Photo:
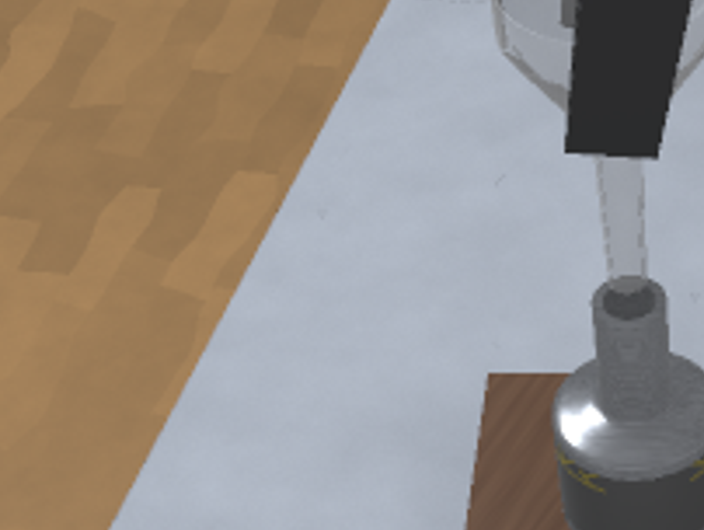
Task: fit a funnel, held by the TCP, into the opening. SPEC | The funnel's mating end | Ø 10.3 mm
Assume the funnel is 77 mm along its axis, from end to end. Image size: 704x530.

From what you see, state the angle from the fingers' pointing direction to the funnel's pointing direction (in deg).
12

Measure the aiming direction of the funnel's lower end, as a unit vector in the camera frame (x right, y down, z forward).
[0.07, 0.62, 0.78]

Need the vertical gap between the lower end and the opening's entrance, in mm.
1.1

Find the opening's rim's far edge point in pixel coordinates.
(627, 282)

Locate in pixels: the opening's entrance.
(629, 301)

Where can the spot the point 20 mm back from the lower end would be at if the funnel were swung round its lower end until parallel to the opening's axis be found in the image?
(622, 209)

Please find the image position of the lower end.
(627, 280)

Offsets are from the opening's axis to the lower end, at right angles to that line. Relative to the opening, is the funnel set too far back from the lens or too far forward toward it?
Too far back from the lens, 5.2 mm.

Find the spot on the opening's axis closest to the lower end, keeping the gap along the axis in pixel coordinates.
(628, 297)

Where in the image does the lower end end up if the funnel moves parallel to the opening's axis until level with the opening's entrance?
(627, 284)

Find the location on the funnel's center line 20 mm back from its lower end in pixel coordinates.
(622, 209)

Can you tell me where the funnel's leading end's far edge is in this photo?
(626, 267)

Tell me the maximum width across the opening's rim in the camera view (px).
54

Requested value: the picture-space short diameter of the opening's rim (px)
37
